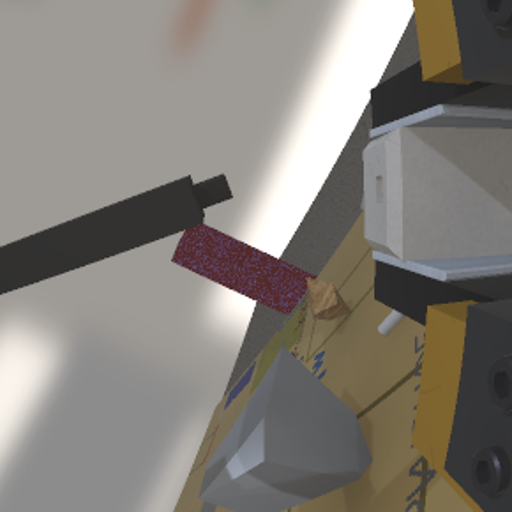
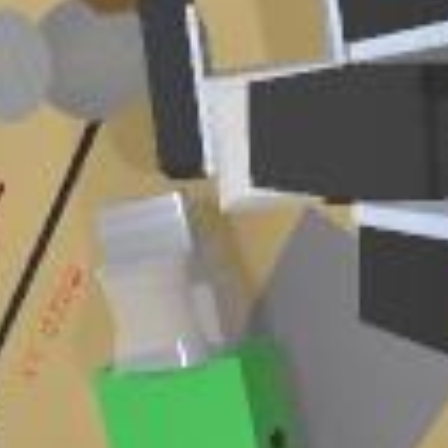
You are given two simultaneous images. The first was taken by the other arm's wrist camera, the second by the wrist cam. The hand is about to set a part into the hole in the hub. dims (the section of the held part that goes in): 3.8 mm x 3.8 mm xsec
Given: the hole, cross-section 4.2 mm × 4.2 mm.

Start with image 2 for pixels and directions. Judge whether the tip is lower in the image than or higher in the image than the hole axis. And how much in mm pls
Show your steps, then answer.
Tip at x=263, y=134, hole at x=271, y=117
Gap along the axis ≈ 23.4 mm
Pushed straight in, it lands at x=263, y=116
Its miss has a component of 1.4 px toward the top of the picture
Scale that way ≈ 7.31 px/mm
Offset = 1.4 / 7.31 = 0.2 mm
Final answer: higher, 0.2 mm
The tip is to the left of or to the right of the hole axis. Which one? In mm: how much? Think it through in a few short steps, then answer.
Tip at x=263, y=134, hole at x=271, y=117
Gap along the axis ≈ 23.4 mm
Pushed straight in, it lands at x=263, y=116
Its miss has a component of 7.8 px to the left
Scale that way ≈ 7.15 px/mm
Offset = 7.8 / 7.15 = 1.1 mm
Final answer: left, 1.1 mm
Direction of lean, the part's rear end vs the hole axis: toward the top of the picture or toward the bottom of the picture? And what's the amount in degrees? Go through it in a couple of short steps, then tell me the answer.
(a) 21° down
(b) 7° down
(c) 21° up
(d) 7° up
Tip at x=263, y=134
30 mm back along its center line: x=363, y=131
If it were straight, that would be at x=261, y=169
The difference has a component of 39.1 px toward the top of the picture
At about 11.0 px/mm, that's 39.1 / 11.0 = 3.6 mm
Its rear end leans asin(3.6 / 30) = 7° that way, so its tip points toward the bottom of the picture
Final answer: d
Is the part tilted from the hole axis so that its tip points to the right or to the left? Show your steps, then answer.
Tip at x=263, y=134
30 mm back along its center line: x=363, y=131
If it were straight, that would be at x=261, y=169
The difference has a component of 101.2 px to the right
At about 10.71 px/mm, that's 101.2 / 10.71 = 9.4 mm
Its rear end leans asin(9.4 / 30) = 18° that way, so its tip points to the left
Final answer: left
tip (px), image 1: x=228, y=185
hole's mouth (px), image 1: x=379, y=189
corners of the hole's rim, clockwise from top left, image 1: x=375, y=176, x=382, y=175, x=382, y=203, x=376, y=202
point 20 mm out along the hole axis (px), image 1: x=251, y=191
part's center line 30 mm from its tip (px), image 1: x=52, y=250
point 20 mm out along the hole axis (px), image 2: x=272, y=133
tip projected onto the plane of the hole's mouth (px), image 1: x=379, y=182
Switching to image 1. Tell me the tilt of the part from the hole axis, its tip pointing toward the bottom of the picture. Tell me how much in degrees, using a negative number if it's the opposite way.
-19
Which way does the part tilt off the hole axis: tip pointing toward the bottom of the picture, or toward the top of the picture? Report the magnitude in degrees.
up, 19°
